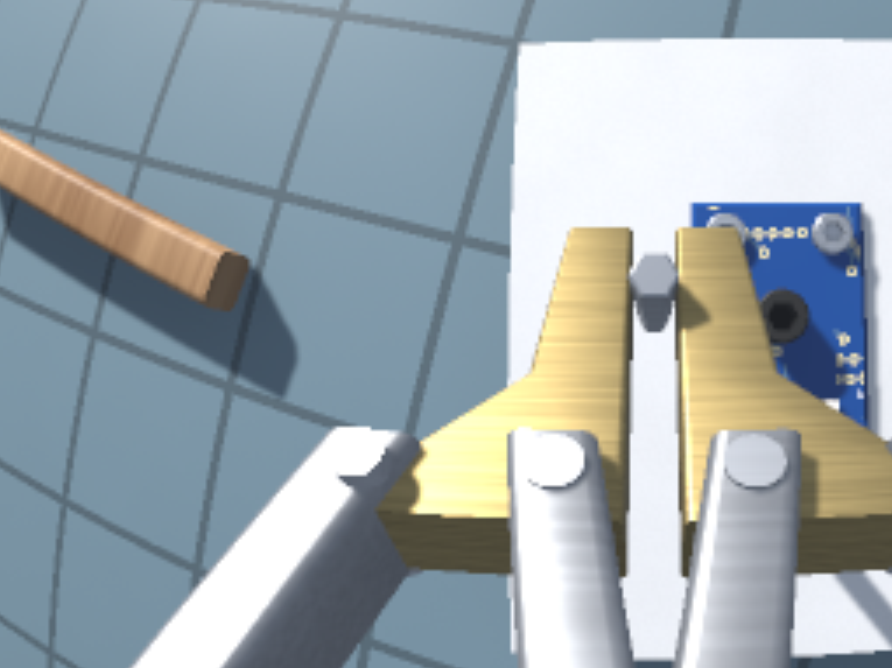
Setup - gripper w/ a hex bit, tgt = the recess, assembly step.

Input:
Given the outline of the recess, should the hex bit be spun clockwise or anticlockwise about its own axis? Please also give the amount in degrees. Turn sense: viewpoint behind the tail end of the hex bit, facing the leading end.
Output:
Unclear from this view: somewhere between 9° clockwise and 19° anticlockwise. A closer look or another angle would help.
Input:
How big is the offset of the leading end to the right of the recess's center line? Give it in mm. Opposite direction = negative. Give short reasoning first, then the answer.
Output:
Leading end at [654, 319], recess at [782, 315]
Gap along the axis ≈ 2.3 mm
Pushed straight in, it lands at [654, 321]
Its miss has a component of 128.4 px to the left
Scale that way ≈ 6.64 px/mm
Offset = 128.4 / 6.64 = 19.3 mm
Final answer: -19.3
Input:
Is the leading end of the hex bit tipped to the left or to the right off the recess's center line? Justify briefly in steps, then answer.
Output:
Leading end at [654, 319]
50 mm back along its center line: [654, 275]
If it were straight, that would be at [628, 275]
The difference has a component of 25.5 px to the right
At about 11.62 px/mm, that's 25.5 / 11.62 = 2.2 mm
Its tail end leans asin(2.2 / 50) = 3° that way, so its leading end points to the left
Final answer: left
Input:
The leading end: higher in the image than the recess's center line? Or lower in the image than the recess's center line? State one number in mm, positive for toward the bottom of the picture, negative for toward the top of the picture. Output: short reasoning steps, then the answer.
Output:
Leading end at [654, 319], recess at [782, 315]
Gap along the axis ≈ 2.3 mm
Pushed straight in, it lands at [654, 321]
Its miss has a component of 4.0 px toward the bottom of the picture
Scale that way ≈ 6.62 px/mm
Offset = 4.0 / 6.62 = 0.6 mm
Final answer: 0.6
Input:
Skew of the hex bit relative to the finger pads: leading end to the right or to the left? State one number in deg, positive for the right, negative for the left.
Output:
0
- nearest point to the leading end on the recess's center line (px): [784, 314]
